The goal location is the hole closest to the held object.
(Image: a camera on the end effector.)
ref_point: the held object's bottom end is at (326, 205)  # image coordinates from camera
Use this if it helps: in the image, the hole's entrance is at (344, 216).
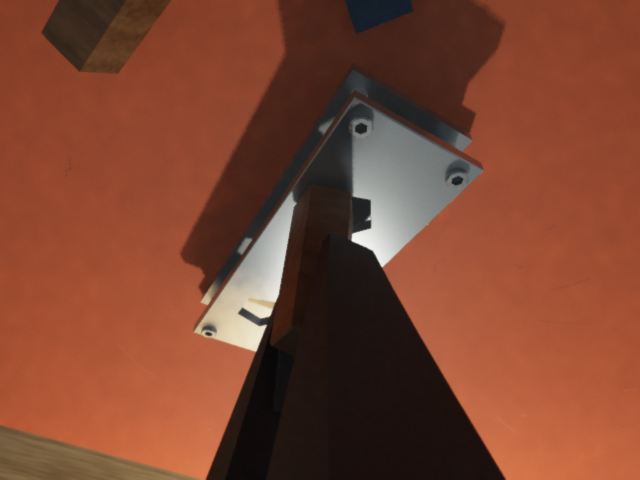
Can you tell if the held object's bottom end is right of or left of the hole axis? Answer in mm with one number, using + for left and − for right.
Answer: 6
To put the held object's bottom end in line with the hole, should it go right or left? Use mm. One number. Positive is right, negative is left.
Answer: 6
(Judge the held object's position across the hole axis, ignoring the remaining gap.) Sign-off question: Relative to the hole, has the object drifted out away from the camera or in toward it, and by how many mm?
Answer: In toward the camera, 5 mm
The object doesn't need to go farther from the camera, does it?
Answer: Yes, it does.
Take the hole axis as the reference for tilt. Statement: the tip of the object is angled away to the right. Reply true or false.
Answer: true
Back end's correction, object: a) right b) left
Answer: a
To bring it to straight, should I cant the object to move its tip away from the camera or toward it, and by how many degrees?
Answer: Tip away from the camera, 5°
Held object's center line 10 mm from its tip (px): (323, 230)
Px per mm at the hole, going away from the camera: 2.4
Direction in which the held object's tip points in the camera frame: [0.09, -0.77, 0.63]
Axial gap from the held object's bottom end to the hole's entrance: 1 mm
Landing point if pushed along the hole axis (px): (326, 202)
